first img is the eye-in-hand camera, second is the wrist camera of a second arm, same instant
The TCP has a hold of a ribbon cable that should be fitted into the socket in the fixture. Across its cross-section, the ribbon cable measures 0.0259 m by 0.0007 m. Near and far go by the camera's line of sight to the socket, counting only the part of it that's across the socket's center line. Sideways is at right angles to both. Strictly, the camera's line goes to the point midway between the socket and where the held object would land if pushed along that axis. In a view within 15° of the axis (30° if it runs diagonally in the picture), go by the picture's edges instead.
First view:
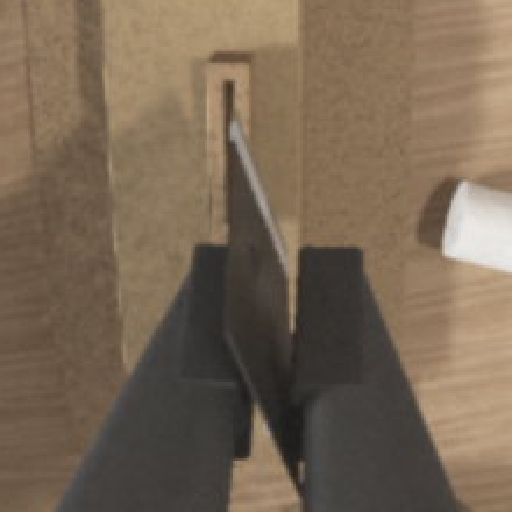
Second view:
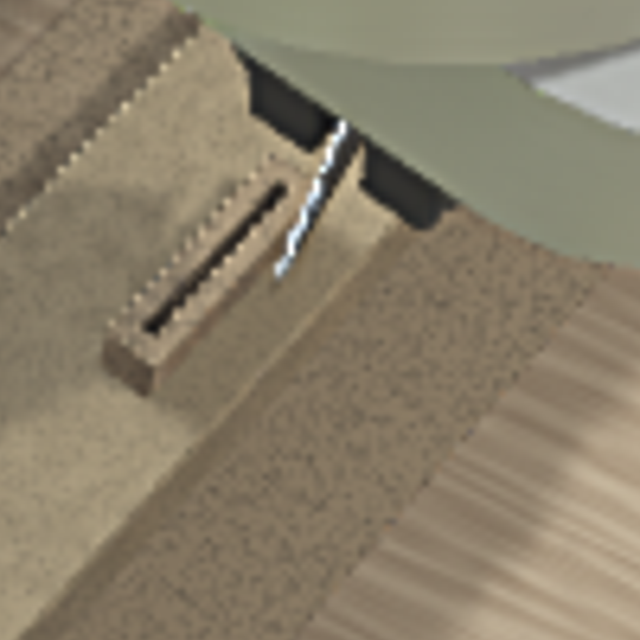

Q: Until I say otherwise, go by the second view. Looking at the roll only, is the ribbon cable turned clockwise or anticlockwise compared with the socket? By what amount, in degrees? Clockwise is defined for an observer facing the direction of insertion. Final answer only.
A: 17 degrees anticlockwise

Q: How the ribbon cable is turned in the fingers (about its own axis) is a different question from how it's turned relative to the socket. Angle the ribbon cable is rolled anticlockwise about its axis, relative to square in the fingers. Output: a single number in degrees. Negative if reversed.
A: +17

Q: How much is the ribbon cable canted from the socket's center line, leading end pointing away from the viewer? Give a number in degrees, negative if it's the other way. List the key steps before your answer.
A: Leading end at (314, 191)
10 mm back along its center line: (335, 154)
If it were straight, that would be at (336, 141)
The difference has a component of 11.2 px toward the viewer
At about 7.88 px/mm, that's 11.2 / 7.88 = 1.4 mm
Its back end leans asin(1.4 / 10) = 8° that way, so its leading end points away from the viewer
Final answer: +8

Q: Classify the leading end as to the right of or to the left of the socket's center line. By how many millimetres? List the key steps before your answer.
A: Leading end at (314, 191), socket at (217, 257)
Gap along the axis ≈ 19.7 mm
Pushed straight in, it lands at (276, 278)
Its miss has a component of 62.8 px to the right
Scale that way ≈ 8.49 px/mm
Offset = 62.8 / 8.49 = 7.4 mm
Final answer: 7.4 mm right
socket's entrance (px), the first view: (229, 154)
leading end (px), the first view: (260, 182)
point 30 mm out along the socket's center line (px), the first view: (207, 220)
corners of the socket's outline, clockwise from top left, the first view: (223, 80), (233, 80), (236, 225), (226, 224)
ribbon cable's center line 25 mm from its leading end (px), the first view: (261, 267)
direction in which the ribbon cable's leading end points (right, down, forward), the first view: [-0.09, -0.46, 0.88]
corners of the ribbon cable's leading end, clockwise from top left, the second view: (351, 94), (357, 96), (276, 289), (270, 286)
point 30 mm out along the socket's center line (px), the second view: (270, 117)
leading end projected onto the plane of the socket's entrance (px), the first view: (269, 142)
